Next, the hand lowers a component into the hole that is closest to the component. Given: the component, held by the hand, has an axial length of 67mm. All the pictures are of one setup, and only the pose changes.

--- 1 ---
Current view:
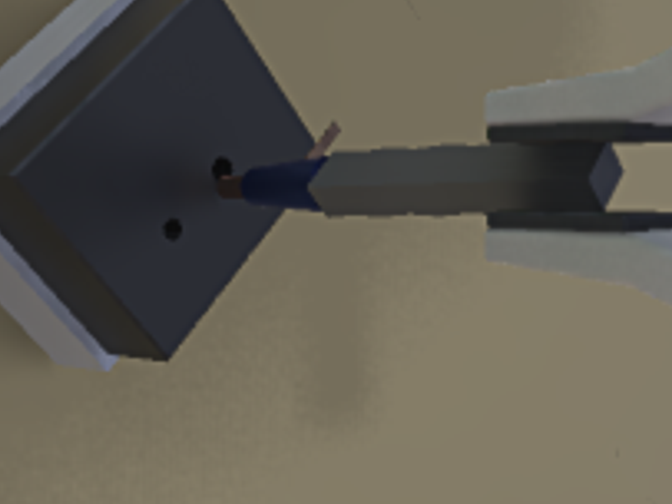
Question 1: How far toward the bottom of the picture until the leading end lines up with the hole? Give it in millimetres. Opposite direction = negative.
-2.8
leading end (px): (224, 187)

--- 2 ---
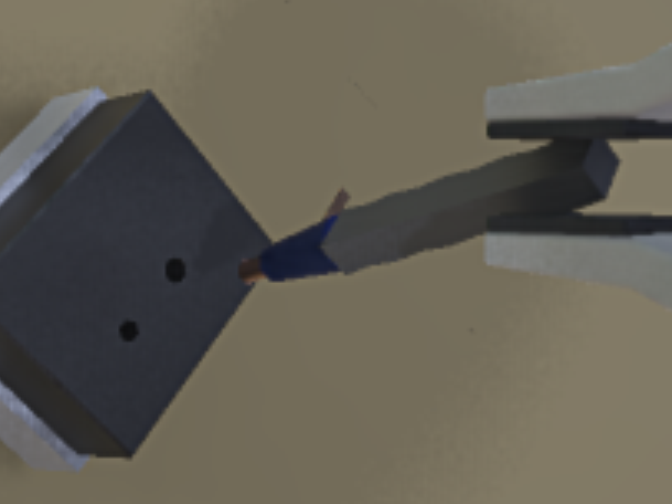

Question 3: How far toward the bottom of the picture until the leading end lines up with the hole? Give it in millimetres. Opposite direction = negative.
-1.3
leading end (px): (245, 272)
